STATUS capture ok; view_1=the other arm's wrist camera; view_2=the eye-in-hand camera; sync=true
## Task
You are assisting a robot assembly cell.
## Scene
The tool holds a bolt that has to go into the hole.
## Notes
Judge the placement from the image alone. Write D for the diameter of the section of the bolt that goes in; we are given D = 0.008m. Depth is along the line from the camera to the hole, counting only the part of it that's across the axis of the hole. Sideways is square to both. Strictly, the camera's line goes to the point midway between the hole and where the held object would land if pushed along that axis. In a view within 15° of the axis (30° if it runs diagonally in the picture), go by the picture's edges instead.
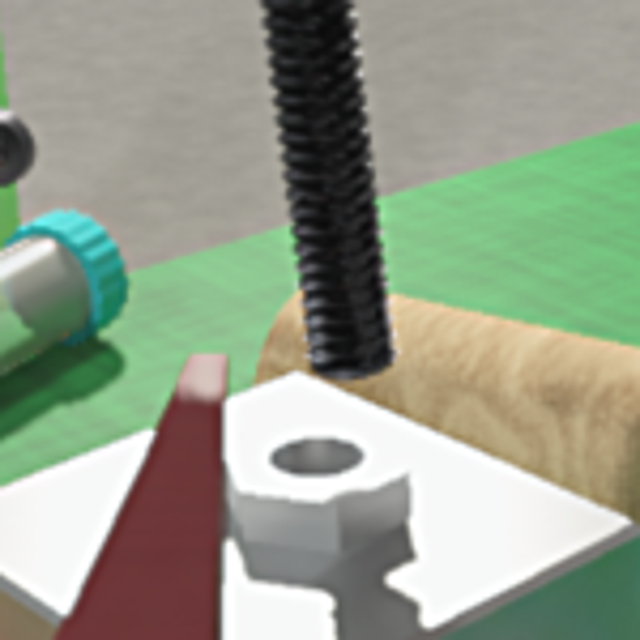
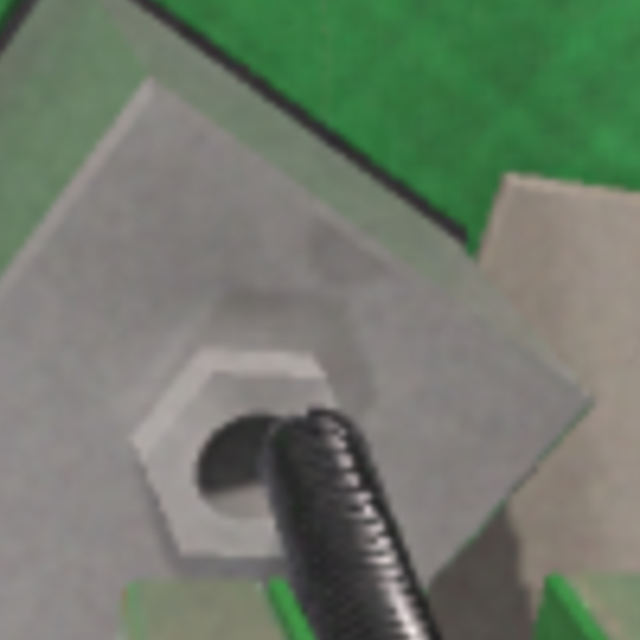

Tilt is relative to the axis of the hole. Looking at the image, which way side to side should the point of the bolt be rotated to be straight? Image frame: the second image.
Left
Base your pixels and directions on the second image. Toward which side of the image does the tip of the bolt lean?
Right
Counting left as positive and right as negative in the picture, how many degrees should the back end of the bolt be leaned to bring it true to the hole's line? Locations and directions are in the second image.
-4.9°
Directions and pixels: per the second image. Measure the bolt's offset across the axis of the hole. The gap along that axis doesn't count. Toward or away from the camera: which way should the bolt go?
Away from the camera
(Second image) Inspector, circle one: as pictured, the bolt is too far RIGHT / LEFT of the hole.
Right
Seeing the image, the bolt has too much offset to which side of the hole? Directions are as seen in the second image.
The right
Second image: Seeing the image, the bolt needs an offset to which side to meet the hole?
The left
